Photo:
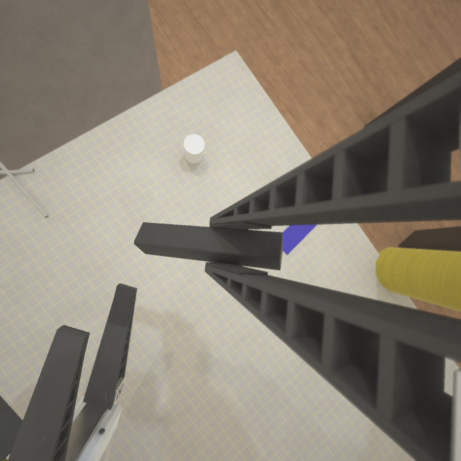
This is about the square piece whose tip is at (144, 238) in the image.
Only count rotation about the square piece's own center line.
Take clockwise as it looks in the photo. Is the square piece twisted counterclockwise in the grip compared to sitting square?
No
